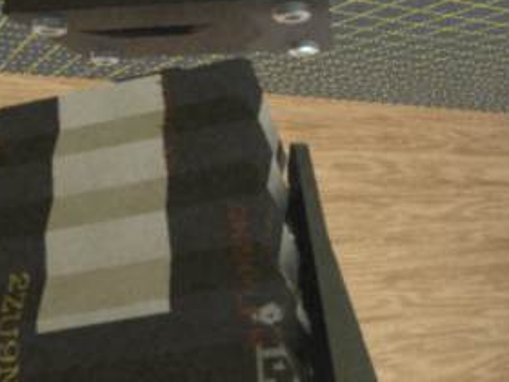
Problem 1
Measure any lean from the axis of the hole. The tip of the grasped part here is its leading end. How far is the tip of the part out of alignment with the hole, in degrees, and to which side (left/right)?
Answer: 3.0 degrees, left
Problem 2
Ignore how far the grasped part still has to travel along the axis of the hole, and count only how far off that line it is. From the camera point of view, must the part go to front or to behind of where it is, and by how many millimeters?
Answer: To front, 3.2 mm
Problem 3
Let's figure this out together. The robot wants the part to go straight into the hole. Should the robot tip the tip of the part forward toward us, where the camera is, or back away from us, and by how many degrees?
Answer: Forward toward us, 21.4 degrees.
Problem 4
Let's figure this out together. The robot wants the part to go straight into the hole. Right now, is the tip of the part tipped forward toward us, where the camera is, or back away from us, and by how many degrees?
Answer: Back away from us, 21.4 degrees.
